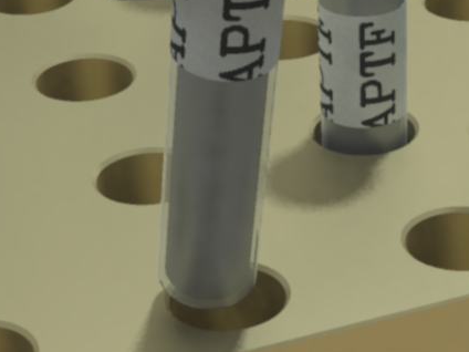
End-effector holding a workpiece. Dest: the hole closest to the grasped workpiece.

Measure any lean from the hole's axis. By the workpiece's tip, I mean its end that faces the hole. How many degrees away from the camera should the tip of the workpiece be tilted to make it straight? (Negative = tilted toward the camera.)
-8°

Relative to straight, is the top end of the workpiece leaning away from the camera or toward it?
It leans 8 degrees toward the camera.

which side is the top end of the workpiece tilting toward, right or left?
right

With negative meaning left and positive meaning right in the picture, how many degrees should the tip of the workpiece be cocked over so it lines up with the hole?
6°
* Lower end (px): (206, 279)
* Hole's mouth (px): (227, 294)
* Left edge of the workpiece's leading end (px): (161, 278)
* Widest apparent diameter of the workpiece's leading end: 89 px
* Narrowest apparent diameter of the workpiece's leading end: 58 px
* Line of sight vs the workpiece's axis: 49°
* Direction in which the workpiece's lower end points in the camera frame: [-0.11, 0.77, 0.63]
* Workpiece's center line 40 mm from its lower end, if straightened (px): (188, 14)
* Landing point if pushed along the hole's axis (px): (207, 296)
